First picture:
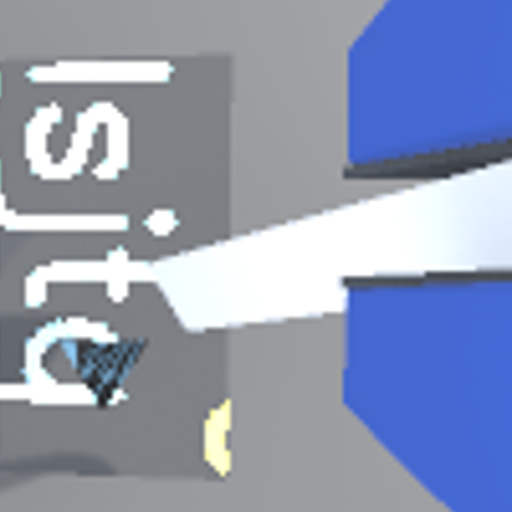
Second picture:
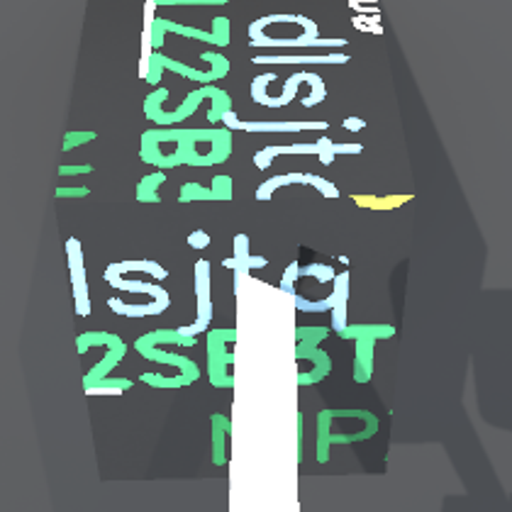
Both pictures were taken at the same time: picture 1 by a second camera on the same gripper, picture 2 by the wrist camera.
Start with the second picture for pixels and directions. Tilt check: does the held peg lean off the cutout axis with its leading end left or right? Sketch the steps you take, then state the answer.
Leading end at [257, 296]
20 mm back along its center line: [255, 423]
If it were straight, that would be at [263, 432]
The difference has a component of 7.1 px left
At about 9.79 px/mm, that's 7.1 / 9.79 = 0.7 mm
Its rear end leans asin(0.7 / 20) = 2° that way, so its leading end points right
Final answer: Right
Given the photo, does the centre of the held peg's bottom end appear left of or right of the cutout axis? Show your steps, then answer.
Leading end at [257, 296], cutout at [317, 268]
Gap along the axis ≈ 10.4 mm
Pushed straight in, it lands at [255, 237]
Its miss has a component of 59.6 px left
Scale that way ≈ 8.1 px/mm
Offset = 59.6 / 8.1 = 7.4 mm
Final answer: Left
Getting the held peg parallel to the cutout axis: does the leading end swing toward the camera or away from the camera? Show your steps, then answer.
If it were straight, the held peg would be seen about 44° from end-on
It's seen about 40° from end-on
Its rear end leans 44 - 40 = 4° toward the camera, so its leading end points away from the camera
Final answer: Toward
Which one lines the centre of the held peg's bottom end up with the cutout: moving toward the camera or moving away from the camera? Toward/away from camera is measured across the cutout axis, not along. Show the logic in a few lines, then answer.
Leading end at [257, 296], cutout at [317, 268]
Gap along the axis ≈ 10.4 mm
Pushed straight in, it lands at [255, 237]
Its miss has a component of 35.6 px toward the camera
Scale that way ≈ 6.0 px/mm
Offset = 35.6 / 6.0 = 5.9 mm
Final answer: Away
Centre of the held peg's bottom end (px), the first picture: [187, 286]
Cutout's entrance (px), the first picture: [103, 364]
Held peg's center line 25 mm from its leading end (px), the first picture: [286, 265]
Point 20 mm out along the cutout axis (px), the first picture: [143, 368]
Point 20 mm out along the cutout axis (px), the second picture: [329, 389]
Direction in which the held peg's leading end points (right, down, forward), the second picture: [0.02, -0.62, 0.78]
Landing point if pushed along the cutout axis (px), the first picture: [163, 289]
